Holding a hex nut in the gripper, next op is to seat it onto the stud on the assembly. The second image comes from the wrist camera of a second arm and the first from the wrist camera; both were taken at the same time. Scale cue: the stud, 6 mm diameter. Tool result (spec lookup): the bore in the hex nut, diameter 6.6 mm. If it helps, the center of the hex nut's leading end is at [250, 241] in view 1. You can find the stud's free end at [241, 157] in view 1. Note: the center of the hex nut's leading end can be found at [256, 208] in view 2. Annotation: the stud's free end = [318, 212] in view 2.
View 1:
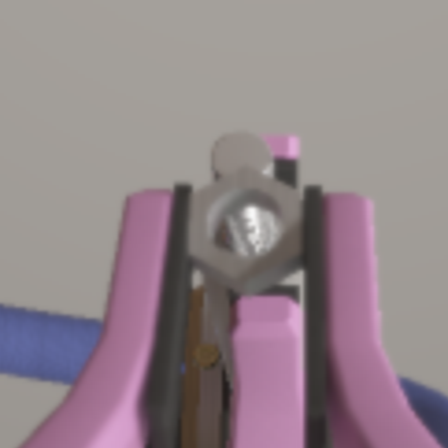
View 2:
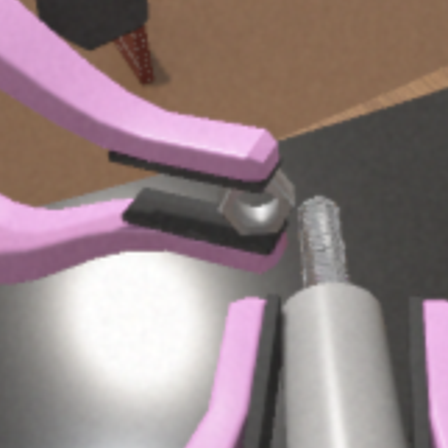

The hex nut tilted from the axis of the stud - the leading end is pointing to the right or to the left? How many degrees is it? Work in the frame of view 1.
Right, 3°
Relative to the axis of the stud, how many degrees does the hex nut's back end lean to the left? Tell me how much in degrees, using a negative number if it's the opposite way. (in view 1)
+3
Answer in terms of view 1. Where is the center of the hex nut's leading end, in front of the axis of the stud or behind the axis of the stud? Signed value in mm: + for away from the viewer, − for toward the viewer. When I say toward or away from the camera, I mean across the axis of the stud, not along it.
-8.8
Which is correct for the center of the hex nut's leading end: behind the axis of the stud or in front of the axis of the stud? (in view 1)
In front
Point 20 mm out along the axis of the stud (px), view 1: [230, 56]
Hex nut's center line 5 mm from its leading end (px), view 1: [245, 223]
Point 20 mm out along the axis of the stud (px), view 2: [310, 136]
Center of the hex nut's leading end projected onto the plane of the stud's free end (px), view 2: [256, 211]
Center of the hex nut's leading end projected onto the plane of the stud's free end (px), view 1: [250, 243]
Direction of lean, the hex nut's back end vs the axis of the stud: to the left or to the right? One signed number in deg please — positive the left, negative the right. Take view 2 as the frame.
+1
